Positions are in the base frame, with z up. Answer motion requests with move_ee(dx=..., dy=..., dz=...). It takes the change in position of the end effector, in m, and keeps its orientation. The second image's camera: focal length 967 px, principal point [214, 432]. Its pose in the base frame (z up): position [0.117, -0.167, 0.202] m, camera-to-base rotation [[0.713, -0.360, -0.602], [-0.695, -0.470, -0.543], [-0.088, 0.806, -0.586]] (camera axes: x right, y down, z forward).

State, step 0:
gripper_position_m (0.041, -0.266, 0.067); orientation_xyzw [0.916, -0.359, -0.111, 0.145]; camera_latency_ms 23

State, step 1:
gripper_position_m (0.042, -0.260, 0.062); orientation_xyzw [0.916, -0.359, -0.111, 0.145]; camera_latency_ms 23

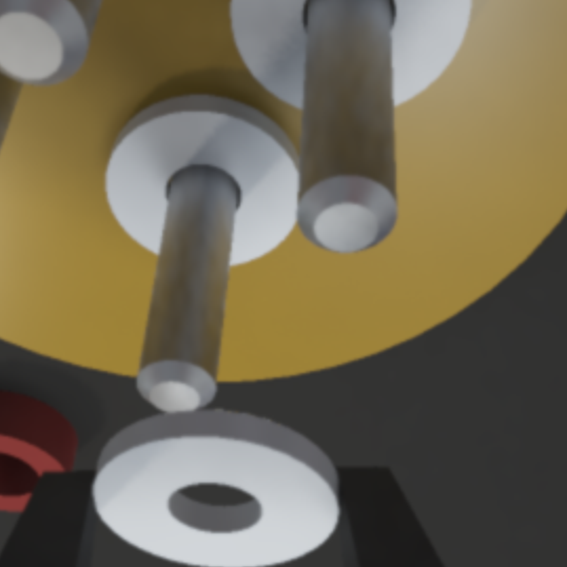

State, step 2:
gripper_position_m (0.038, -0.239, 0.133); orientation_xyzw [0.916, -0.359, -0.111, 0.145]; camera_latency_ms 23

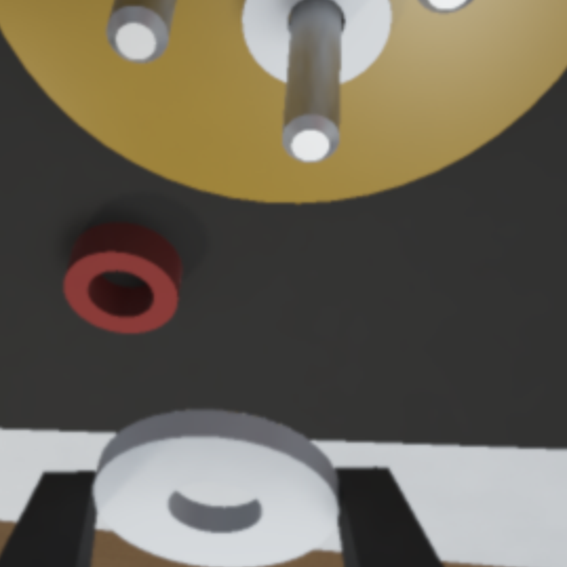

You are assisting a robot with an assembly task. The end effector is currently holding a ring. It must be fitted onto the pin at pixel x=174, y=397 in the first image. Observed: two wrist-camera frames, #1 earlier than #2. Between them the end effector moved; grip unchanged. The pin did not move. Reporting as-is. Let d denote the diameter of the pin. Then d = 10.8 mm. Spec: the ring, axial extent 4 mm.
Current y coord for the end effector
-0.239
